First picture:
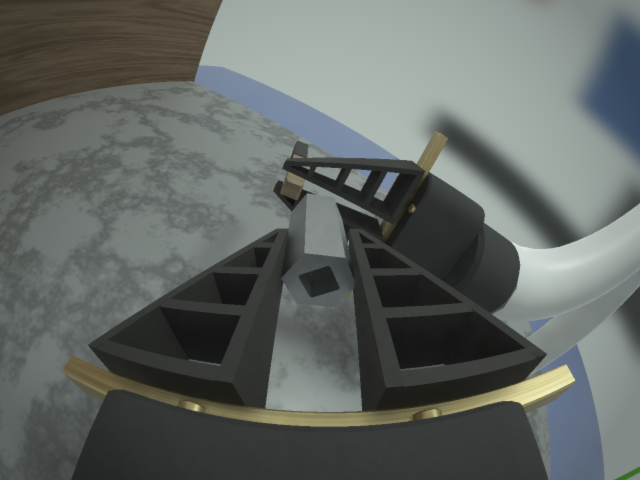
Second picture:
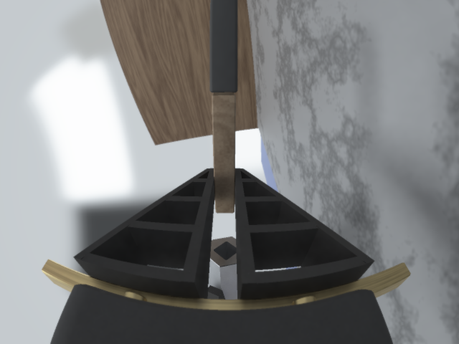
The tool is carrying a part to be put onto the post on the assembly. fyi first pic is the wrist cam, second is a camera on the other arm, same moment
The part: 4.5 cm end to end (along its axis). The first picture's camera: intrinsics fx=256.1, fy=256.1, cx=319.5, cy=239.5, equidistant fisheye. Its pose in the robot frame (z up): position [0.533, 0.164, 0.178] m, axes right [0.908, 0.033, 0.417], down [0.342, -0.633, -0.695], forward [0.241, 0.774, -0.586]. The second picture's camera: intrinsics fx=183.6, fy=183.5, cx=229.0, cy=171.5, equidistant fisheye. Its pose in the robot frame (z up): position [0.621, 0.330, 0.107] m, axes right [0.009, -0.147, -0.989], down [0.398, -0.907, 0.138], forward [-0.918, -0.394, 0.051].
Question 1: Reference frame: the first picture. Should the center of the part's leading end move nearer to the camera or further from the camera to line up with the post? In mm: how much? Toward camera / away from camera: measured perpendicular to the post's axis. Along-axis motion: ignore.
Nearer, 5 mm
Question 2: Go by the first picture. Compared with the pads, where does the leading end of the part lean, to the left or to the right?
Left
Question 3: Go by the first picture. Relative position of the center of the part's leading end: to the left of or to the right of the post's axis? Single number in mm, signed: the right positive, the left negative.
13
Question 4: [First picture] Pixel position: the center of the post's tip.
[291, 189]
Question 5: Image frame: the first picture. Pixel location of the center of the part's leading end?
[316, 215]
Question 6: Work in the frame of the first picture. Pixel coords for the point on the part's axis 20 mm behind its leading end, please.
[317, 238]
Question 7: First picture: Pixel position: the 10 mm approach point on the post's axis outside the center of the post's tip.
[290, 197]
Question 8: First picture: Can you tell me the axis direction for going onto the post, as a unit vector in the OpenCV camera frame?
[-0.03, -0.52, 0.85]
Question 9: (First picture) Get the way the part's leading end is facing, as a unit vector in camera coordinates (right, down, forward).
[-0.03, -0.52, 0.85]
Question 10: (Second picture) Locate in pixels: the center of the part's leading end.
[226, 250]
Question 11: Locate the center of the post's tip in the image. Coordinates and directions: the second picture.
[225, 209]
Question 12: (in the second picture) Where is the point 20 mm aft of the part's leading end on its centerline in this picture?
[226, 272]
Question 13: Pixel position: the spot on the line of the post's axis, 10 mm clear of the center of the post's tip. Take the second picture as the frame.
[225, 224]
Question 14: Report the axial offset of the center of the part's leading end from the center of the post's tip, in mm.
17 mm
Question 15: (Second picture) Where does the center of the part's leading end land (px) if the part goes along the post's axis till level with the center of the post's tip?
[226, 225]
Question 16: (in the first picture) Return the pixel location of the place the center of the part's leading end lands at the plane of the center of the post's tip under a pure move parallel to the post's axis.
[316, 200]
